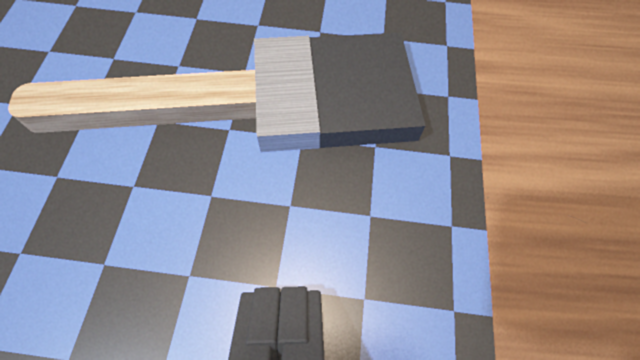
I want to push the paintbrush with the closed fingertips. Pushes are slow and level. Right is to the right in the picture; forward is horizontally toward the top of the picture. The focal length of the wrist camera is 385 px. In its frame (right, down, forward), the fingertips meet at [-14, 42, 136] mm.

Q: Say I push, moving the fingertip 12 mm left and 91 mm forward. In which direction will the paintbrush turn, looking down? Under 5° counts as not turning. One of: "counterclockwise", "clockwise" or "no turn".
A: no turn
